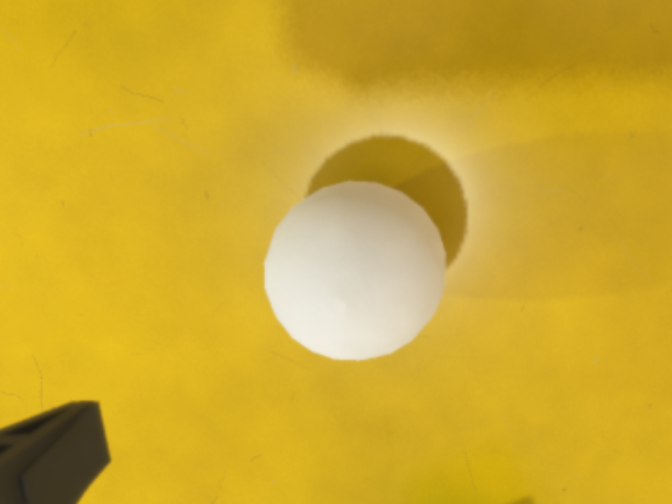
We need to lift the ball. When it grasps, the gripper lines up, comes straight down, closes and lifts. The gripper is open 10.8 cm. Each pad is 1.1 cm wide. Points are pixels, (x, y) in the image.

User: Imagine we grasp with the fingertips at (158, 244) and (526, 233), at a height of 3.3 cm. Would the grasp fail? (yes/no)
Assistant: no
